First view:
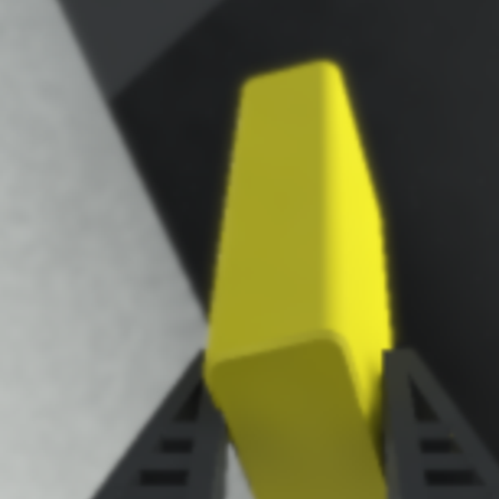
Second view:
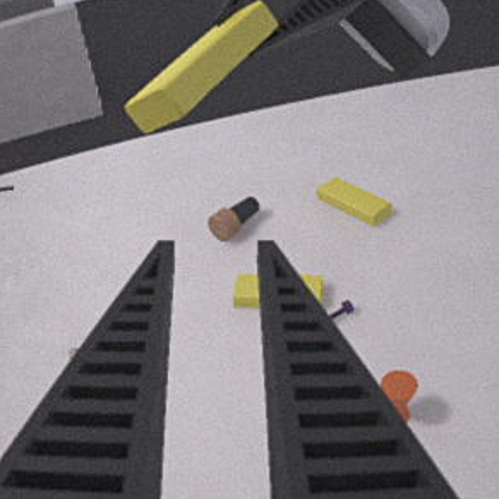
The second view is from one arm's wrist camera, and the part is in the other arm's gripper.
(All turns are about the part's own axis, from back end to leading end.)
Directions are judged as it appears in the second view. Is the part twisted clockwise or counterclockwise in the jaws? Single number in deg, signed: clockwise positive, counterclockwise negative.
+15
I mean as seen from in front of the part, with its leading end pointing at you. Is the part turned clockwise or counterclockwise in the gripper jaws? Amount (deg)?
clockwise, 15°
